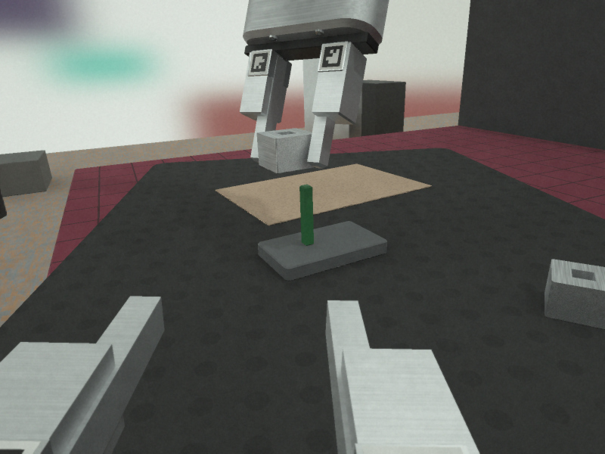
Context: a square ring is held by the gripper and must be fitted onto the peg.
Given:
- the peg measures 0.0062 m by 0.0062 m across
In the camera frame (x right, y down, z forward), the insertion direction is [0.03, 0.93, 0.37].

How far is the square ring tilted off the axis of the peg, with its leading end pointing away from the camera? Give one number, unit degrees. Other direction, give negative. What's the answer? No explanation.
0
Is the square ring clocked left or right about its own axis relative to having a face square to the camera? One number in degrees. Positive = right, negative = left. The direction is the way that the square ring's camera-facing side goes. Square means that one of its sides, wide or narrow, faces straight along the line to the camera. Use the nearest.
26
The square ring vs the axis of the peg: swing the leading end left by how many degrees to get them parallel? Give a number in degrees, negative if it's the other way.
0
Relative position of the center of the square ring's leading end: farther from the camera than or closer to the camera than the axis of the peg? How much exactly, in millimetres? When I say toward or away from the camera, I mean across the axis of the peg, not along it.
Unclear from this view: somewhere between 6.0 mm closer and 5.0 mm farther. A closer look or another angle would help.
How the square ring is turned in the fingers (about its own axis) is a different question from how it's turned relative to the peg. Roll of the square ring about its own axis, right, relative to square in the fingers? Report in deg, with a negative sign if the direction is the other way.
-27
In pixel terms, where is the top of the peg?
(305, 185)
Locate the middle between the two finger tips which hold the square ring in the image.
(287, 164)
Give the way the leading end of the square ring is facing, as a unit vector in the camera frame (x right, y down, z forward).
[0.03, 0.93, 0.37]
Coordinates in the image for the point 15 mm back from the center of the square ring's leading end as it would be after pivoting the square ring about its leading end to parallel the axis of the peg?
(286, 142)
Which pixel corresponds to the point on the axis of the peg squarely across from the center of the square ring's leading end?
(305, 165)
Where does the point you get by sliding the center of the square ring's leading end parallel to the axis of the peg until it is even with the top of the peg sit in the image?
(288, 186)
